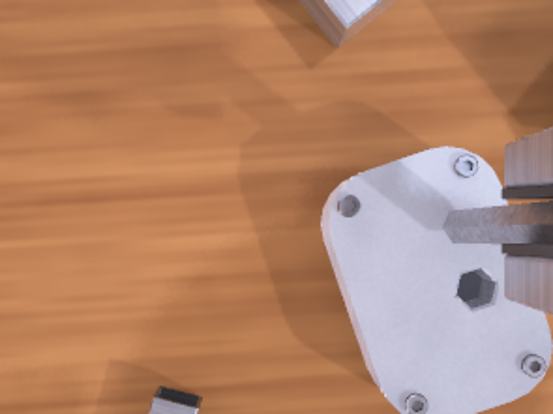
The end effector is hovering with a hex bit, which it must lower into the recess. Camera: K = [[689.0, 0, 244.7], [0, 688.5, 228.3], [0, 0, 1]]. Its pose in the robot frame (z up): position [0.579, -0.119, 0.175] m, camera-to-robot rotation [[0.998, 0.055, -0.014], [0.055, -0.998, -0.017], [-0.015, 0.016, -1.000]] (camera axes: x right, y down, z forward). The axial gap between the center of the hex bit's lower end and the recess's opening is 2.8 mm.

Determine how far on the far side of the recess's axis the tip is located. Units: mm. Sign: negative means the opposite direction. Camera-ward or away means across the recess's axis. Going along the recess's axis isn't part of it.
-6.6
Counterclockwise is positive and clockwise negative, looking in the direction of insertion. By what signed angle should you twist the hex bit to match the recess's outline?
+13°
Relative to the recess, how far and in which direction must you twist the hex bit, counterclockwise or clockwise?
Twist it 13° counterclockwise.
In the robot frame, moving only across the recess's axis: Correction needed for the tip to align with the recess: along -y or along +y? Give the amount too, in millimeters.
-y, 12.2 mm
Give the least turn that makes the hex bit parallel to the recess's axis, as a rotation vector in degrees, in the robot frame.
[2, -8, 0]
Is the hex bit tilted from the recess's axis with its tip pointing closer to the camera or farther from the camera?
closer
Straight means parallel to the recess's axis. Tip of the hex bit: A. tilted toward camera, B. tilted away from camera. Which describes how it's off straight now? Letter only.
A
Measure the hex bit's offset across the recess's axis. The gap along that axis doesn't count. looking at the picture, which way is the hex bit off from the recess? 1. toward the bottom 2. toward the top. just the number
2
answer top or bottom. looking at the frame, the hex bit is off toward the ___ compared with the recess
top
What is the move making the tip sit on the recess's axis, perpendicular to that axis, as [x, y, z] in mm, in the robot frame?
[5.1, -12.2, 0.0]
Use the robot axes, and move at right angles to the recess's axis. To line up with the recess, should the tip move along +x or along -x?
+x
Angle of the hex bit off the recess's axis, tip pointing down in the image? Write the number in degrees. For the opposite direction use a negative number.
3
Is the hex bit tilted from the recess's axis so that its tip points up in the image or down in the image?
down
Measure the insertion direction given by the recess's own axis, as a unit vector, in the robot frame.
[0.00, 0.00, -1.00]
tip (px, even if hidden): (459, 226)
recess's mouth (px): (477, 288)
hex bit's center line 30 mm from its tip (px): (544, 222)
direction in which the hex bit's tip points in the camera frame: [-0.12, 0.01, 0.99]
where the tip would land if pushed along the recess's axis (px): (455, 225)
